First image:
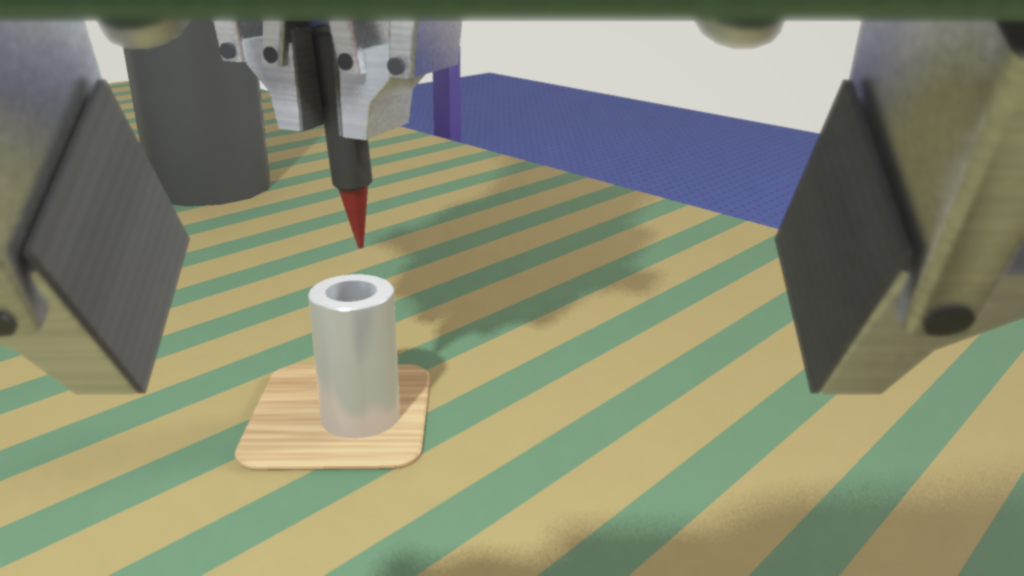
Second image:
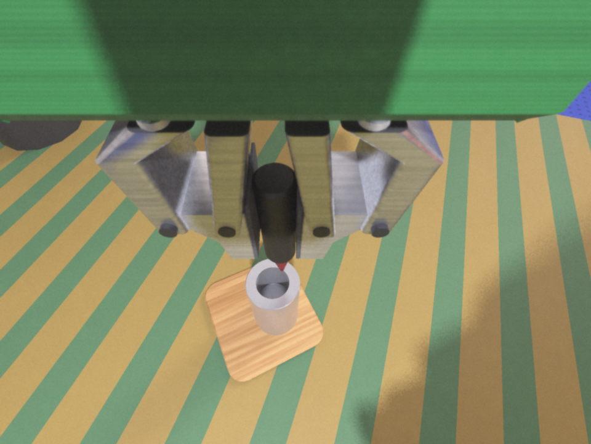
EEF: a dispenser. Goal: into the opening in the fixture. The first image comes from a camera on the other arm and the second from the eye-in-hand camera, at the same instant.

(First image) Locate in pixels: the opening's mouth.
[351, 290]
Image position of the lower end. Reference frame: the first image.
[360, 247]
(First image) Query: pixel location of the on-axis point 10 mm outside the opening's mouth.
[349, 262]
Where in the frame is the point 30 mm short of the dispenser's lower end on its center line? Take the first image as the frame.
[349, 156]
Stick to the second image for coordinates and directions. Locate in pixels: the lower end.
[282, 269]
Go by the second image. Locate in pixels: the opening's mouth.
[272, 282]
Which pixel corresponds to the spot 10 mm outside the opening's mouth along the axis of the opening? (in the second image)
[271, 274]
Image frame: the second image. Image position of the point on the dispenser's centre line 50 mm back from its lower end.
[277, 212]
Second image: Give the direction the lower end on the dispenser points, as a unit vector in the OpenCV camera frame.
[0.01, 0.50, 0.87]
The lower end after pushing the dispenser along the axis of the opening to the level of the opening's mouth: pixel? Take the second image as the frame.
[282, 283]
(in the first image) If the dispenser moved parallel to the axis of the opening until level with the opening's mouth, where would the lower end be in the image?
[363, 294]
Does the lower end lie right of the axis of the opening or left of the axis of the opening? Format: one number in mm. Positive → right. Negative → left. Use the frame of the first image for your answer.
3.9
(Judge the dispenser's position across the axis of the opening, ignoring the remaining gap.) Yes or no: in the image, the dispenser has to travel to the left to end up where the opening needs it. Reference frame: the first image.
Yes
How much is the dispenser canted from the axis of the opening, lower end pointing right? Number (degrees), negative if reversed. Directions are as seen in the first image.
3
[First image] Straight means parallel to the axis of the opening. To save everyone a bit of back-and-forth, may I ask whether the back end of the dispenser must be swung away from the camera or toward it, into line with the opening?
Away
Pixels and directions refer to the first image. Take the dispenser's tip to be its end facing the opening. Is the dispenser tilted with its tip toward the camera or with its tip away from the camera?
It's tilted 4° with its tip away from the camera.
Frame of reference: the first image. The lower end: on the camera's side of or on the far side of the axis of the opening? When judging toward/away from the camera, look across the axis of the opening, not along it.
Camera's side
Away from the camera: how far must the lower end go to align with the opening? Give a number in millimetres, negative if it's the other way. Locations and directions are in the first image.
3.2
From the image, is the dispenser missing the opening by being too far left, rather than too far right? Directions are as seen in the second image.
No
